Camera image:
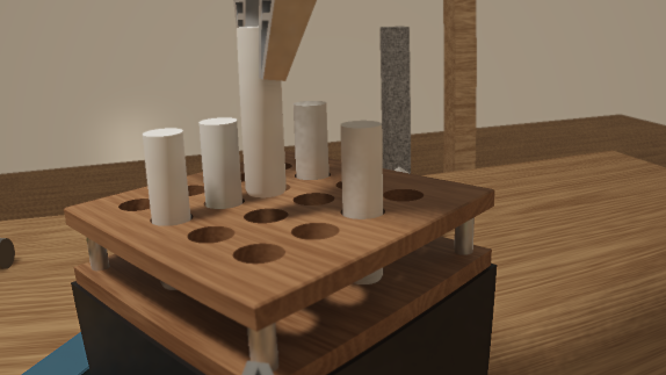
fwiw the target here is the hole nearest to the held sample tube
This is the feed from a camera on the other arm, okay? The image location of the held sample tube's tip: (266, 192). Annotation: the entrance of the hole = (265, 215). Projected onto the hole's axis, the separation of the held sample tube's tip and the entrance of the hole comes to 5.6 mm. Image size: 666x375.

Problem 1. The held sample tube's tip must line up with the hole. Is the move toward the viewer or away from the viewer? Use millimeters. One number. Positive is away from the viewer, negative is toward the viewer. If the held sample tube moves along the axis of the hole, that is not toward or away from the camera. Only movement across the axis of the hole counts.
0.2
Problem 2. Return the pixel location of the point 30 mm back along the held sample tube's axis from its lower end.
(259, 58)
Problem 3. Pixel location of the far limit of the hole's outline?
(265, 208)
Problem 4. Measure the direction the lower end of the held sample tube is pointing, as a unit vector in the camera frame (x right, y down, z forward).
[0.03, 0.98, 0.22]
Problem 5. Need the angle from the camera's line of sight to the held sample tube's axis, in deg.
73 degrees
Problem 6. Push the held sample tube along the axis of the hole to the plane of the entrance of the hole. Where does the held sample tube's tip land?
(267, 215)
